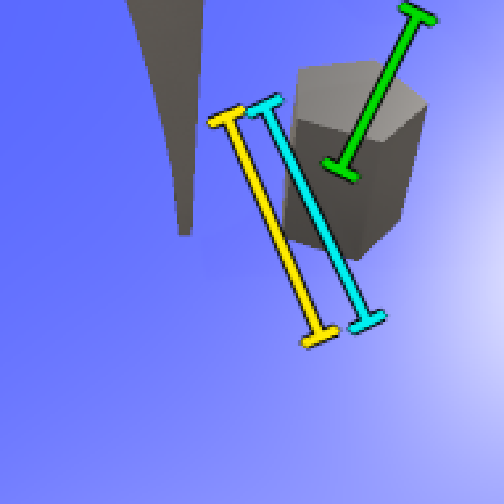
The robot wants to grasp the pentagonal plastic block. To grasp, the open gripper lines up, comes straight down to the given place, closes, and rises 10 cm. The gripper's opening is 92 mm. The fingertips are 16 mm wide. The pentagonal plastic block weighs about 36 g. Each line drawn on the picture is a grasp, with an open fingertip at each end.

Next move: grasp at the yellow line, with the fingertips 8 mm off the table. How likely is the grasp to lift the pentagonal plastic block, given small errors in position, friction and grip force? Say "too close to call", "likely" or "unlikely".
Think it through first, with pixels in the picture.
Open fingertips: (226, 116) and (320, 336)
Way in: clear.
The fingers overlap it by 37 mm from their tips.
They only catch its edge, so the first finger pushes it aside.
Answer: unlikely
